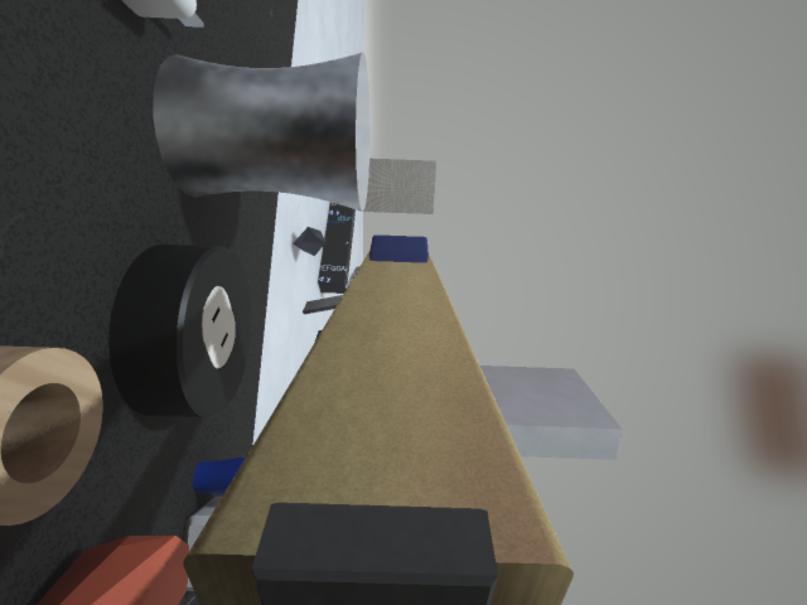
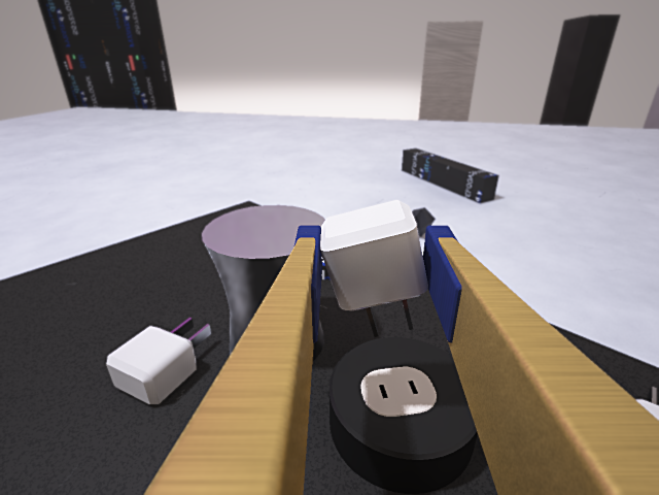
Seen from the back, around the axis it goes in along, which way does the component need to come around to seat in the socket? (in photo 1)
Counterclockwise

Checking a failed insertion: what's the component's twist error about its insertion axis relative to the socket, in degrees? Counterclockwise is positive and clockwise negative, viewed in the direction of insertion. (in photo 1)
-10°

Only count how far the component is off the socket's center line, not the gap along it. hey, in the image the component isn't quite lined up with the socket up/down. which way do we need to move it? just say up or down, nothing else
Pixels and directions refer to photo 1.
down

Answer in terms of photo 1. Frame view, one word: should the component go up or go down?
down

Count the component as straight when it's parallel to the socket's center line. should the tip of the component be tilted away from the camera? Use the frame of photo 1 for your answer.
no

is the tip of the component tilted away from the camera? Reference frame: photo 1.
yes

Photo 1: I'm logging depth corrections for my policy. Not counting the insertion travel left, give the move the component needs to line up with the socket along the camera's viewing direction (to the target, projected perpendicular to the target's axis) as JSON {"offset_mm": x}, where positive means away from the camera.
{"offset_mm": 4}

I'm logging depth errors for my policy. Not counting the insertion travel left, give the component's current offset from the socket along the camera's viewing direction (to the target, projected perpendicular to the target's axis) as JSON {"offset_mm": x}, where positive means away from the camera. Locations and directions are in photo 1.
{"offset_mm": -4}

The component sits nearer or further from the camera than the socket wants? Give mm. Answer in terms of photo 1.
Nearer, 4 mm.

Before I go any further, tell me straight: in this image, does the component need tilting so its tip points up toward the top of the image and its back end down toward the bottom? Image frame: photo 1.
Yes

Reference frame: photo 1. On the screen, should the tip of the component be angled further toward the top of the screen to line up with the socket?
Yes

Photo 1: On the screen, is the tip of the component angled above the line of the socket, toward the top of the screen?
No
